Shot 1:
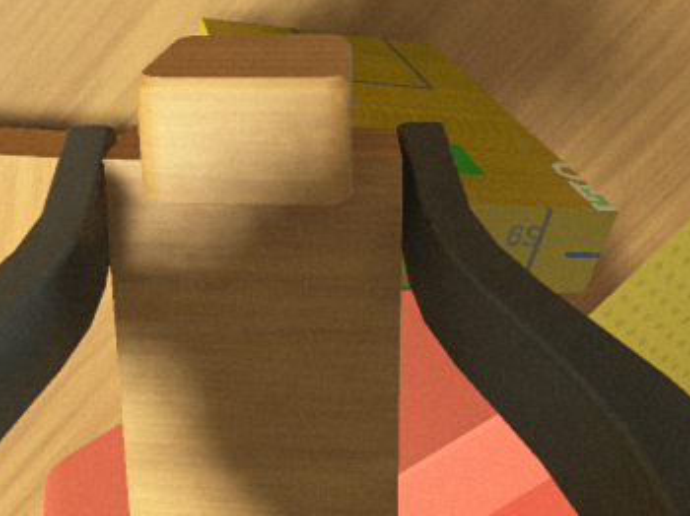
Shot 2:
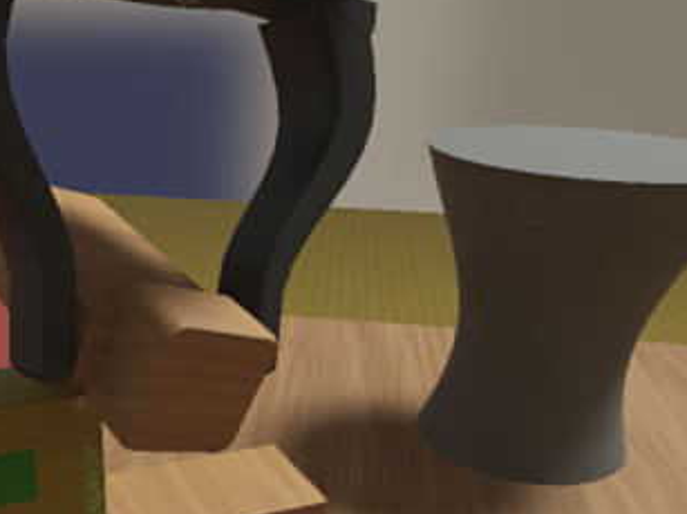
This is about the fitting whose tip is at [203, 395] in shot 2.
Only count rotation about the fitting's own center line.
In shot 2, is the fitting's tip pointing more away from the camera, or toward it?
toward

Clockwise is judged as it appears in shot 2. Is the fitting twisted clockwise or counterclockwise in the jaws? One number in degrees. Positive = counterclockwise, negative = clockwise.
-7

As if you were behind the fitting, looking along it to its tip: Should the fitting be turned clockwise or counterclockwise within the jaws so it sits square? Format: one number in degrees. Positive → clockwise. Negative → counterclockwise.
7

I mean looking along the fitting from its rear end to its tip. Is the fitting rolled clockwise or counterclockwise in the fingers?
counterclockwise

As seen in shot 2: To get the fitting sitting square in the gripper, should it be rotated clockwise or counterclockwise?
counterclockwise
